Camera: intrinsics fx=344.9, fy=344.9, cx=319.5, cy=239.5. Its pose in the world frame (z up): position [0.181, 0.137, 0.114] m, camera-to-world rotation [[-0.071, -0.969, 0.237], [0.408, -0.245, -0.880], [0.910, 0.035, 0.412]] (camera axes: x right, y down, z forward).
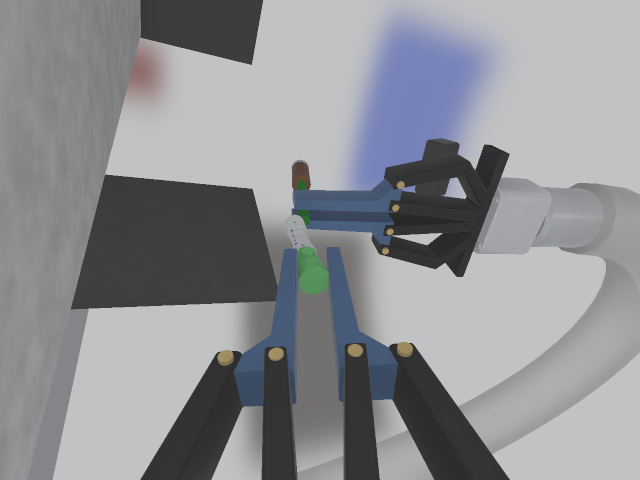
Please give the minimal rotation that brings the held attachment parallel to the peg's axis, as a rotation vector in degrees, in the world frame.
[-6, -4, 5]

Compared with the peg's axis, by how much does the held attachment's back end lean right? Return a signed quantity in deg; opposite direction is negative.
8

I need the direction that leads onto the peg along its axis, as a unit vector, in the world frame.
[0.70, -0.66, 0.27]

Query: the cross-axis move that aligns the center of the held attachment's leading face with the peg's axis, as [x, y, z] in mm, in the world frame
[-0.6, 1.6, 5.6]

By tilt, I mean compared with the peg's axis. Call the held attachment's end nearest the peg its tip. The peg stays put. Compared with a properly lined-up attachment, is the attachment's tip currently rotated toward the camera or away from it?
The tip is rotated 3° away from the camera.

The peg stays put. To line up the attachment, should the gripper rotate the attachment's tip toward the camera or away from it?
Rotate the tip 3° toward the camera.

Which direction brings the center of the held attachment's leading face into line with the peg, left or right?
right

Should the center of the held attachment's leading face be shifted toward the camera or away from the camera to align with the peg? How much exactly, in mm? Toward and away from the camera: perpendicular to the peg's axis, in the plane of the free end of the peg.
away, 0.8 mm

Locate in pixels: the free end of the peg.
[303, 221]

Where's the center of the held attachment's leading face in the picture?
[294, 223]

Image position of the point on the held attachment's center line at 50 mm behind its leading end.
[310, 267]

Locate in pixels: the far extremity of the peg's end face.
[304, 226]

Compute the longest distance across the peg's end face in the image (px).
12 px

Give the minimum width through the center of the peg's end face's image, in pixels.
10 px

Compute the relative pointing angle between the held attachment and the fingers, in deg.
11°

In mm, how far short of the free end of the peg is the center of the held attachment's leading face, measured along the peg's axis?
4.0 mm

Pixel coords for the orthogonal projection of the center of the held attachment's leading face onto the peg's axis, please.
[304, 224]

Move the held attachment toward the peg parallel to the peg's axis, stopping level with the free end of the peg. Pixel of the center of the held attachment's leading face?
[294, 220]

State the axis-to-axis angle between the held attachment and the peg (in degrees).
9°
